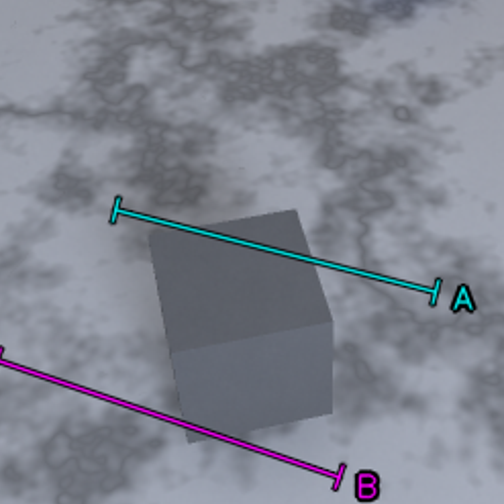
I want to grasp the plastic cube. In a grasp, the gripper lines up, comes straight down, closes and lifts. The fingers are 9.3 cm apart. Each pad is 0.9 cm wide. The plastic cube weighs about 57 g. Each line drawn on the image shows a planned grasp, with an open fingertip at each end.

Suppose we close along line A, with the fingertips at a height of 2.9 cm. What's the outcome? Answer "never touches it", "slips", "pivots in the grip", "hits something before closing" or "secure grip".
slips
